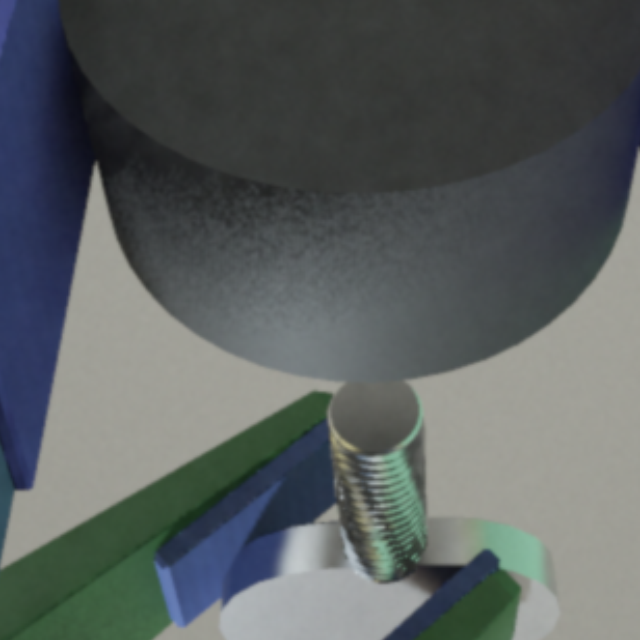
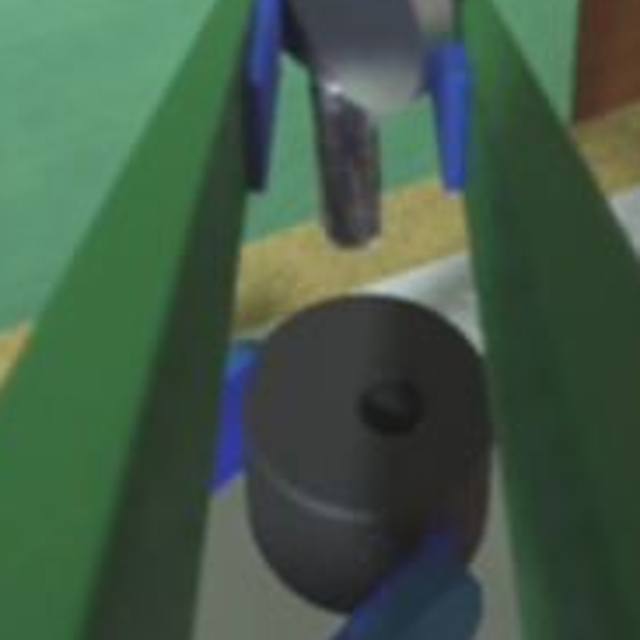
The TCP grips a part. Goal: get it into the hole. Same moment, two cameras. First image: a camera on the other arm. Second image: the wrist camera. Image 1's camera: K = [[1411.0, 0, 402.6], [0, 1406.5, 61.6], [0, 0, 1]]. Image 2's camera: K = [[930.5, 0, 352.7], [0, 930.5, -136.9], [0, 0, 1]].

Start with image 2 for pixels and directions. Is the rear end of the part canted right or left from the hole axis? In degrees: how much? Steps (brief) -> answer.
Tip at (352, 228)
30 mm back along its center line: (337, 16)
If it were straight, that would be at (350, 15)
The difference has a component of 13.1 px left
At about 8.94 px/mm, that's 13.1 / 8.94 = 1.5 mm
Its rear end leans asin(1.5 / 30) = 3° that way, so its tip points right
Final answer: Left, 3°

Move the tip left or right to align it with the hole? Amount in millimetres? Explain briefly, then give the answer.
Tip at (352, 228), hole at (392, 403)
Gap along the axis ≈ 29.0 mm
Pushed straight in, it lands at (353, 399)
Its miss has a component of 39.3 px left
Scale that way ≈ 7.45 px/mm
Offset = 39.3 / 7.45 = 5.3 mm
Final answer: Right, 5.3 mm

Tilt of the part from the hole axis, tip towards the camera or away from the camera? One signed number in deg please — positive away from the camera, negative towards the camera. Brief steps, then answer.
Tip at (352, 228)
30 mm back along its center line: (337, 16)
If it were straight, that would be at (350, 15)
The difference has a component of 0.8 px towards the camera
At about 4.58 px/mm, that's 0.8 / 4.58 = 0.2 mm
Its rear end leans asin(0.2 / 30) = 0° that way
Final answer: 0
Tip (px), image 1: (375, 411)
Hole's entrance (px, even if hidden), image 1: (312, 149)
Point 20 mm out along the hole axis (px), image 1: (323, 312)
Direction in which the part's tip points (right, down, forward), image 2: [0.05, 0.93, 0.36]
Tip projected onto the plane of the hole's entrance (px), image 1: (369, 190)
